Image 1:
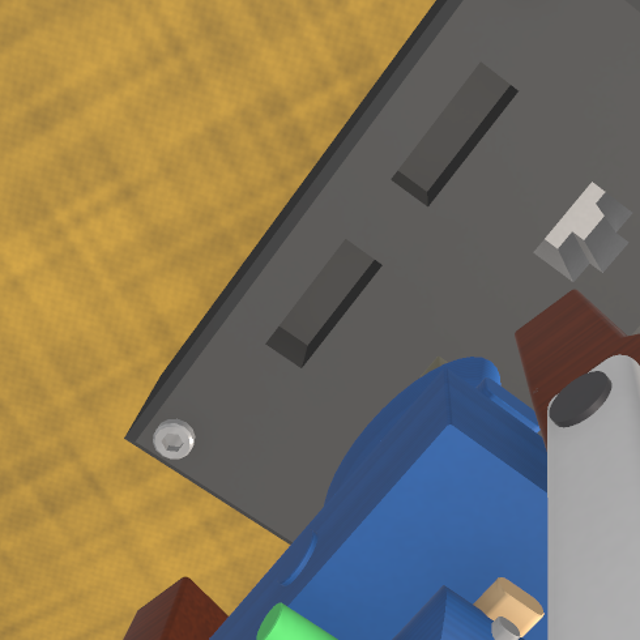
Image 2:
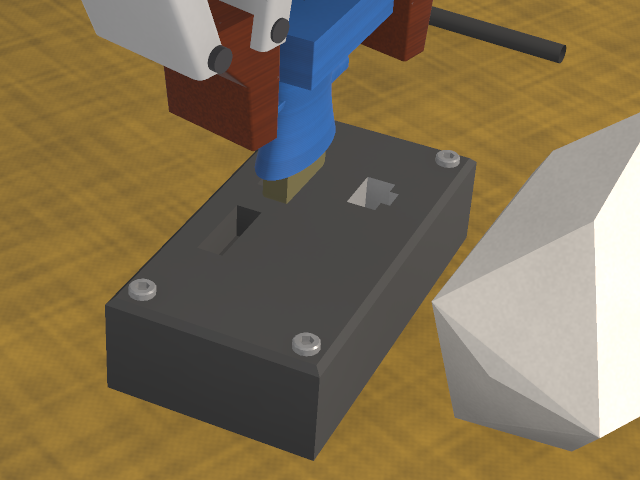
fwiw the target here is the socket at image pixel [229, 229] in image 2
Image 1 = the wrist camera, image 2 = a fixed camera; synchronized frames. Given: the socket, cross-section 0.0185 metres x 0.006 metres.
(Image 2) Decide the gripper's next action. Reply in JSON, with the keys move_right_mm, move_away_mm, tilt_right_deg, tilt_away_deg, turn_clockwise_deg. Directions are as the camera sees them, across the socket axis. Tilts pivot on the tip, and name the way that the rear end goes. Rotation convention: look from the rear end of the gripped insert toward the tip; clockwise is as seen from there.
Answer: {"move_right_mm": -13.1, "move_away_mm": 5.8, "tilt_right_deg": 0, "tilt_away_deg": 0, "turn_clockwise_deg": -1}
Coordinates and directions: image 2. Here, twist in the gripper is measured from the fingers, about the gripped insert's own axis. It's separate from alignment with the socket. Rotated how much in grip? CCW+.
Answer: +13°
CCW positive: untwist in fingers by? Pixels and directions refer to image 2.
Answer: -13°
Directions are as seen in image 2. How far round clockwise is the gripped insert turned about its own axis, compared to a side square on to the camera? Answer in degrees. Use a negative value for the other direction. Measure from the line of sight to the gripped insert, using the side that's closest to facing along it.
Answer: 25
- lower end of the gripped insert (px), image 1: (409,420)
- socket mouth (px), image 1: (323,305)
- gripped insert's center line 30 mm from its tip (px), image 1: (409,572)
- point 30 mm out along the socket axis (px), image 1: (298,405)
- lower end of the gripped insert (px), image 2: (294,180)
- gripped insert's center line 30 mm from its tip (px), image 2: (301,51)
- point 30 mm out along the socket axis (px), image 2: (233,108)
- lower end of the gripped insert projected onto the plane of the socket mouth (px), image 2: (290,247)
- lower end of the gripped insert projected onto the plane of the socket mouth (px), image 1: (410,363)
